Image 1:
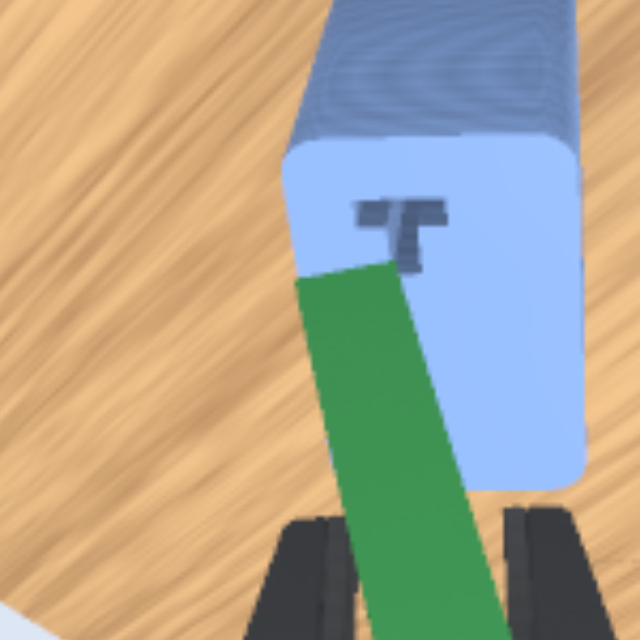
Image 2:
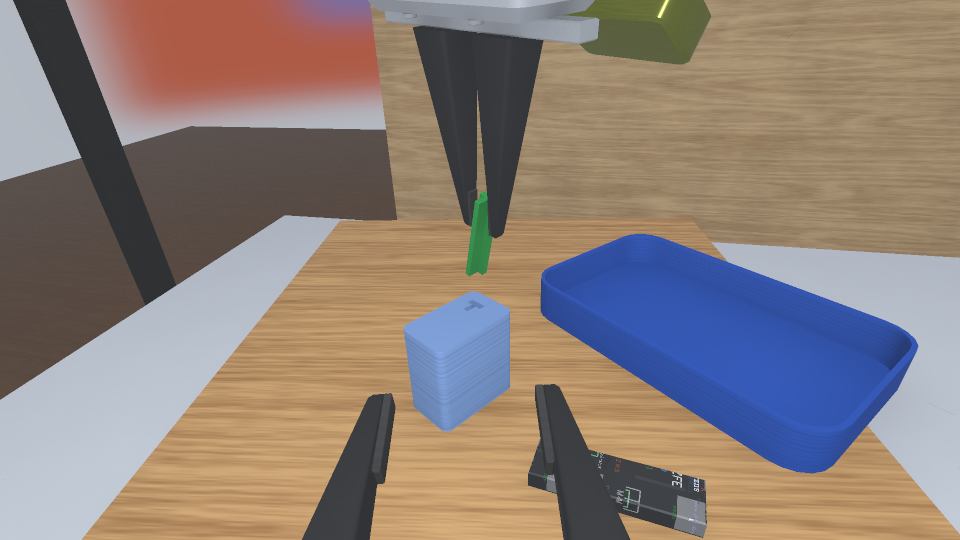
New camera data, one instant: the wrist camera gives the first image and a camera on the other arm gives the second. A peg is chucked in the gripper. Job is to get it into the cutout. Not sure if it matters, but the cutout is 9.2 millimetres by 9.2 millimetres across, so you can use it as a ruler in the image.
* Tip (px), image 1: (349, 305)
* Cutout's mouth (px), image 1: (402, 237)
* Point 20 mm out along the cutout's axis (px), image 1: (381, 369)
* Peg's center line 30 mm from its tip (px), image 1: (418, 567)
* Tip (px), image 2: (473, 271)
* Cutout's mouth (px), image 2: (471, 306)
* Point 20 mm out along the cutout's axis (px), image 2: (470, 271)
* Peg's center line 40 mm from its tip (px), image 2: (483, 205)
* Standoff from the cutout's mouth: 16.9 mm
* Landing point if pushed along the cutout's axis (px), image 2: (475, 300)
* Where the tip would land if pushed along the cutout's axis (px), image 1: (371, 197)
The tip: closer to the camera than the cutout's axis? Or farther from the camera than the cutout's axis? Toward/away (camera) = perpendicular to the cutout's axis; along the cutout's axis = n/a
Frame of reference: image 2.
Farther
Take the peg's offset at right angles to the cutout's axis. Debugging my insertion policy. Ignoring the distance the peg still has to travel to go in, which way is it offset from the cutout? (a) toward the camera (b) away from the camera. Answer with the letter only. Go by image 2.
b
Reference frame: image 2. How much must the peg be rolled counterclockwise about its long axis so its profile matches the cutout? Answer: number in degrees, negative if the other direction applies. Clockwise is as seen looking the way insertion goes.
0
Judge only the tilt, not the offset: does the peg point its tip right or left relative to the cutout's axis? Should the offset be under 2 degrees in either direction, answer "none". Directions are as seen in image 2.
Left
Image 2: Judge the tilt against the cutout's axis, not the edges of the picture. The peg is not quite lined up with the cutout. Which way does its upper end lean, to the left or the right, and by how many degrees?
To the right, 8°
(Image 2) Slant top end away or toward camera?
away
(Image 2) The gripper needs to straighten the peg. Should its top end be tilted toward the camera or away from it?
away
